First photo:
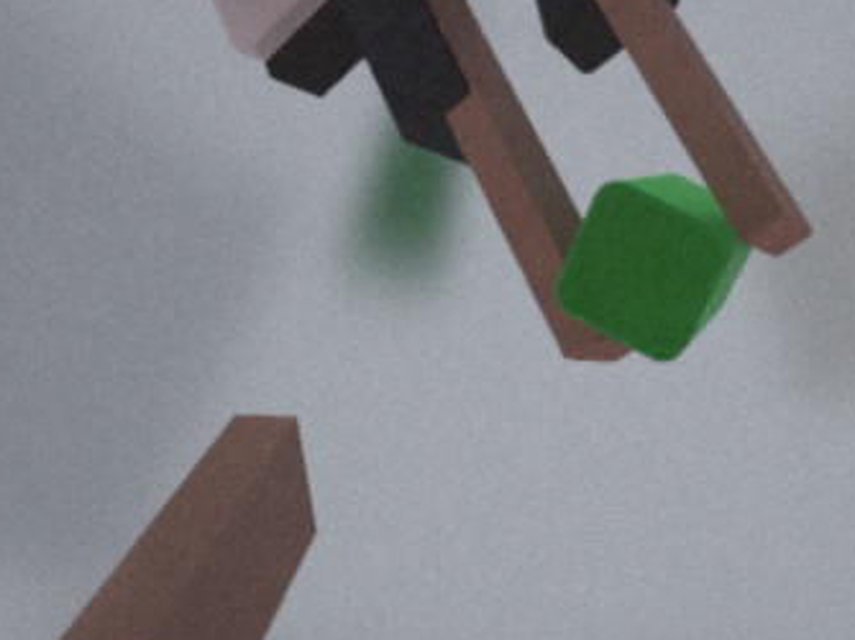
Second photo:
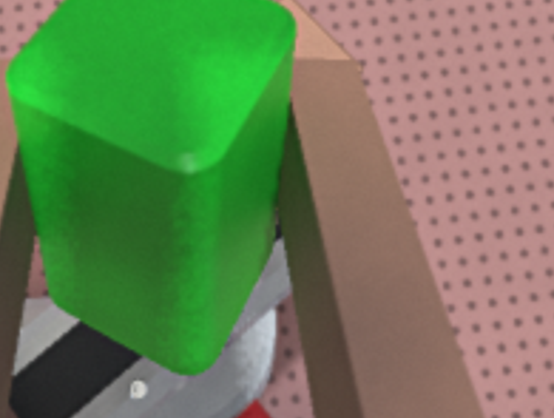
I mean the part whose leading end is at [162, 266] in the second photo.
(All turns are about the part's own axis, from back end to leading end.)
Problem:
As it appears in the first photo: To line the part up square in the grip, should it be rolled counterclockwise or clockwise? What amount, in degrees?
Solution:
29 degrees clockwise
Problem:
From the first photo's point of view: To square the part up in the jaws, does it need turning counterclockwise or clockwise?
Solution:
clockwise
